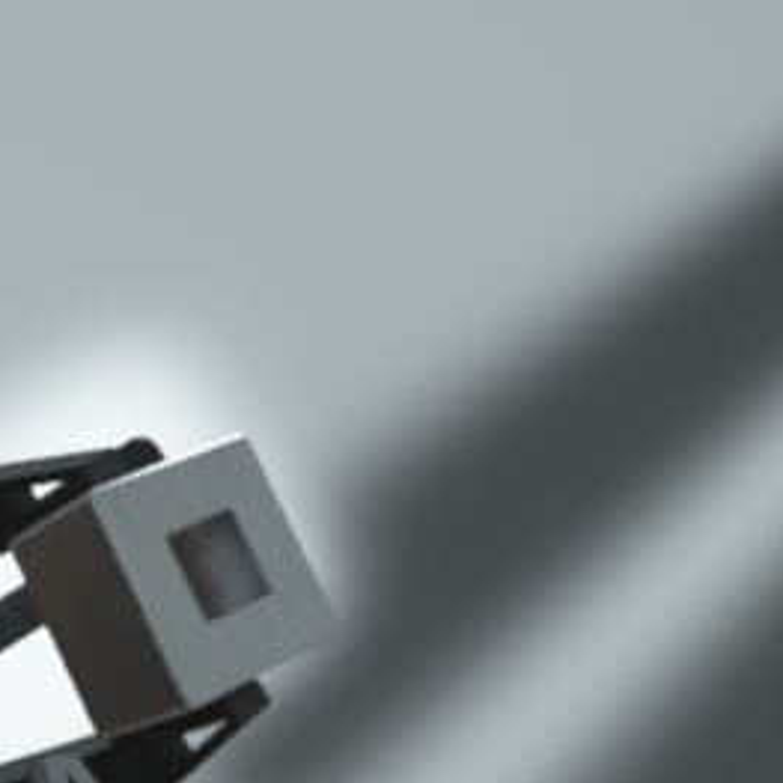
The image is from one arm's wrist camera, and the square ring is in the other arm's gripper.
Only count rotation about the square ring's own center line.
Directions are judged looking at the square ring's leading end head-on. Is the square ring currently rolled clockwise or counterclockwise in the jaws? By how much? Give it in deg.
Clockwise, 8°

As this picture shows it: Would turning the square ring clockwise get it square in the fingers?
No

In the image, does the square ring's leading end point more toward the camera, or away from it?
Toward
